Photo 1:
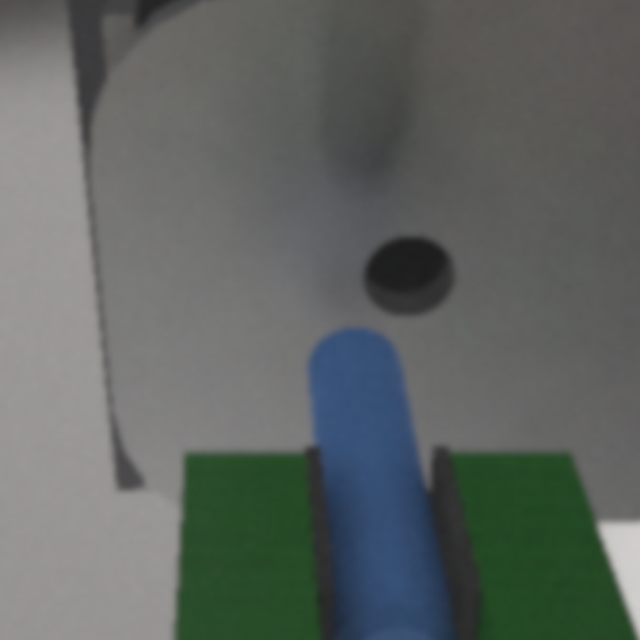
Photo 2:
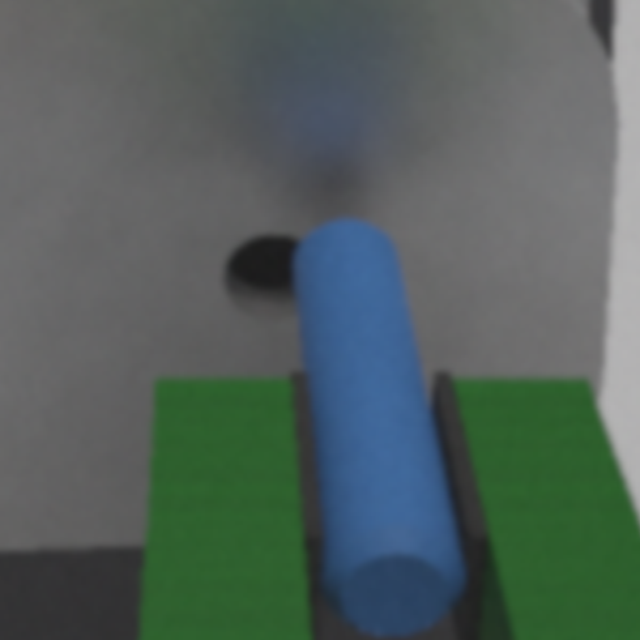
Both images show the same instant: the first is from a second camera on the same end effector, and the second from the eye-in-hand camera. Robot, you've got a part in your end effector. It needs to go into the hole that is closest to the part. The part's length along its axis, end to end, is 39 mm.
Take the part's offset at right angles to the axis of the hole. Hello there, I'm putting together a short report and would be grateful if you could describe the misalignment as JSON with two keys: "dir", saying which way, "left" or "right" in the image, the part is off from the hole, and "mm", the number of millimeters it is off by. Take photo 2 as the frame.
{"dir": "right", "mm": 6.5}
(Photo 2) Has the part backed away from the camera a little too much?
No
